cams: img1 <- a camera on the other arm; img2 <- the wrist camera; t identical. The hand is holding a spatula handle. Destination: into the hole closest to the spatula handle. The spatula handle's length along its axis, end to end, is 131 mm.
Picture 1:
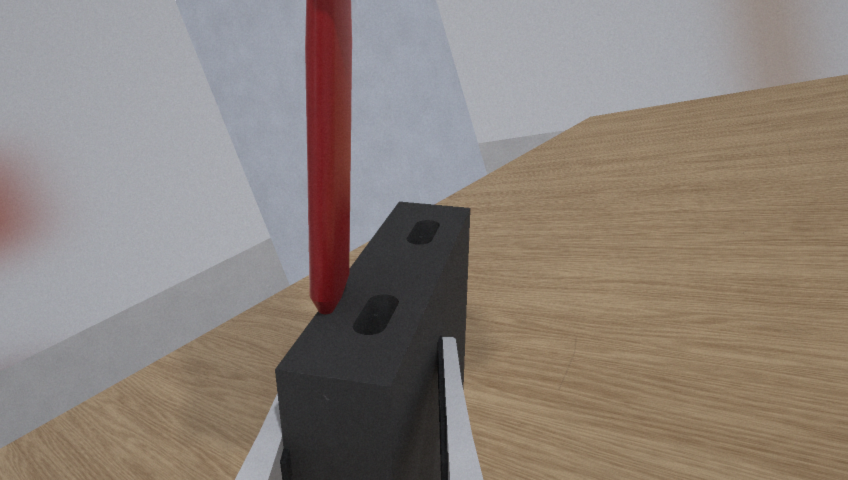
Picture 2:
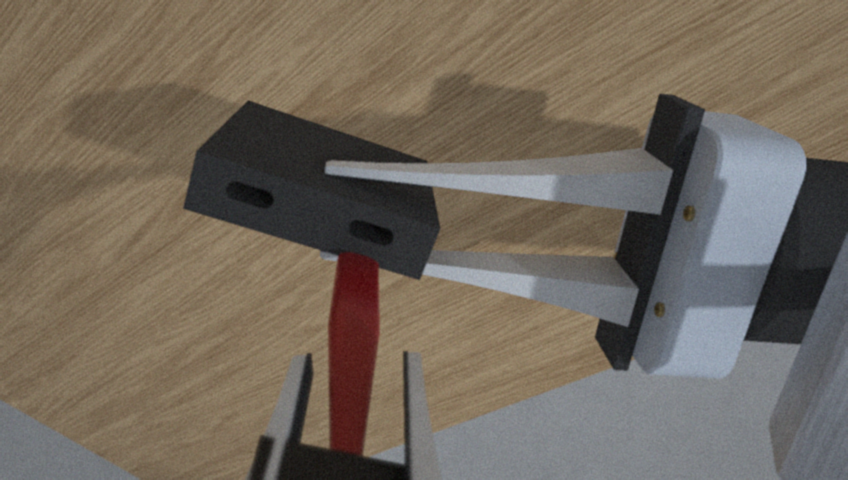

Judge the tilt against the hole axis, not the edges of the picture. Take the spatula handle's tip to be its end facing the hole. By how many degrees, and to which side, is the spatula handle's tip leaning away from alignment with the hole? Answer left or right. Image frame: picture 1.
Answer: 3 degrees, left
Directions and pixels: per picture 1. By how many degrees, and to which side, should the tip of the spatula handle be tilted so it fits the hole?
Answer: 3° to the right
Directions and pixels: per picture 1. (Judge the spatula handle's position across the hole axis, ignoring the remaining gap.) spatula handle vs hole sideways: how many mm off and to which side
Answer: 8 mm, left
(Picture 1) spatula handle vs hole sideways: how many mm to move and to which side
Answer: 8 mm, right
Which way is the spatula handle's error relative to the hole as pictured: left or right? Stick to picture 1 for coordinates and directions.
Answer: Left
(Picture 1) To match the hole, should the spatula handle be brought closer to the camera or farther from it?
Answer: Closer
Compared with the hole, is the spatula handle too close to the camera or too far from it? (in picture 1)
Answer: Too far
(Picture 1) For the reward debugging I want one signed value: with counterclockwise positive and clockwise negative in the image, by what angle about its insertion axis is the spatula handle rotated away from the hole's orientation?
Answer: 2°
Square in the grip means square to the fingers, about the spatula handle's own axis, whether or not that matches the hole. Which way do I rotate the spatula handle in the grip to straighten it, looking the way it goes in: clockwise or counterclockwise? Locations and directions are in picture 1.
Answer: counterclockwise
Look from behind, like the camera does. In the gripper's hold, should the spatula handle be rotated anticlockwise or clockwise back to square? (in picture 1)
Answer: It should be rotated anticlockwise by 18 degrees.
